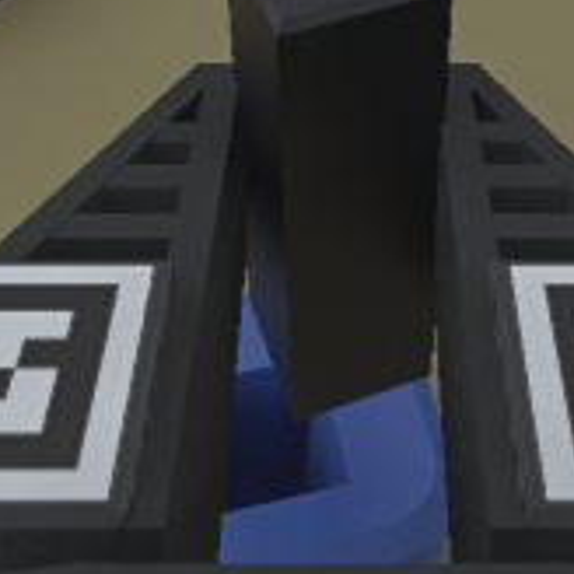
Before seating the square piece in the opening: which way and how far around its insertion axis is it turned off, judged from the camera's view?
counterclockwise 4.8°
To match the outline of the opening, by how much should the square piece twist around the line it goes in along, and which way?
Clockwise, 4.8°.
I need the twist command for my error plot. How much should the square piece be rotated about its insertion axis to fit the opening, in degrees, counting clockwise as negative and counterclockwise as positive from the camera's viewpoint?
-4.8°
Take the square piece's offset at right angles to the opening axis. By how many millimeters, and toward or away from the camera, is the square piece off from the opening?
2 mm away from the camera.
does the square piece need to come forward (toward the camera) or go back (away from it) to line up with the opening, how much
forward, 2 mm
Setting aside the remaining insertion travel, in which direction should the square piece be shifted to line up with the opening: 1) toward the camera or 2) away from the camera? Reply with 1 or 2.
1
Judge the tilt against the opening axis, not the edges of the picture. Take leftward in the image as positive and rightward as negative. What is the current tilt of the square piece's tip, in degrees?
-3.9°
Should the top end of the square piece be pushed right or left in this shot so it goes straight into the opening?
Right.
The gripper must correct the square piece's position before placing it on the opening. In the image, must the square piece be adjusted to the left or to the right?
To the left
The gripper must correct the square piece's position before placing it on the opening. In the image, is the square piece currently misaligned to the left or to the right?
To the right
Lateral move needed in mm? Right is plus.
-5 mm
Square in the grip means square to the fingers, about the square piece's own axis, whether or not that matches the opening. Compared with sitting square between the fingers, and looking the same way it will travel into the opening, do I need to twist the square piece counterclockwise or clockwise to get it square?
clockwise
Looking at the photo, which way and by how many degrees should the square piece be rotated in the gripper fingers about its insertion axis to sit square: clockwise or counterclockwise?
clockwise, 20.4°
